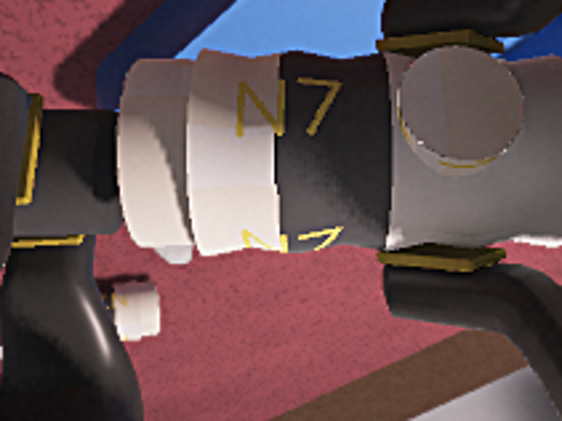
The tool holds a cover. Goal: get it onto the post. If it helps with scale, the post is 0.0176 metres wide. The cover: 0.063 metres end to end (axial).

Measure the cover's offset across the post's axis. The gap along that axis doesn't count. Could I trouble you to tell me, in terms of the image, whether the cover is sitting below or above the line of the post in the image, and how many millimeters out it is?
Above, 2.6 mm
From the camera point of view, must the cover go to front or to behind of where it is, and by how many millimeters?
To behind, 5.0 mm
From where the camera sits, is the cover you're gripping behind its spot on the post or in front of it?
In front
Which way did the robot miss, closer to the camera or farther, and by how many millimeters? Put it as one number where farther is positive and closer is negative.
-5.0 mm
